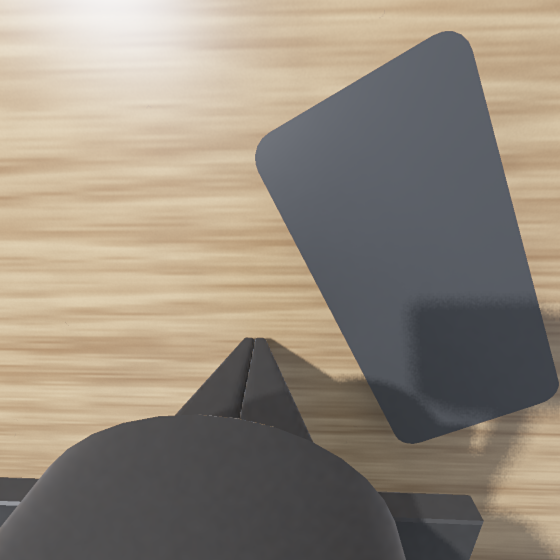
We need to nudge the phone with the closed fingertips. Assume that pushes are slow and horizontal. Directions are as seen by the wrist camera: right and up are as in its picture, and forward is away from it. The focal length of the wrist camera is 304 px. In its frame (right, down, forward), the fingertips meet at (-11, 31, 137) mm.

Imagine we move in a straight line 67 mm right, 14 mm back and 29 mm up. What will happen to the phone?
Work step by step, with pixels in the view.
The push goes from (255, 349) to (418, 286).
In the view, it goes mostly right.
The center of mass is at (420, 283).
The push's line passes through the center of mass.
Pushing right, through the center of mass, slides it with almost no turn.
Answer: It slides along with almost no turn.
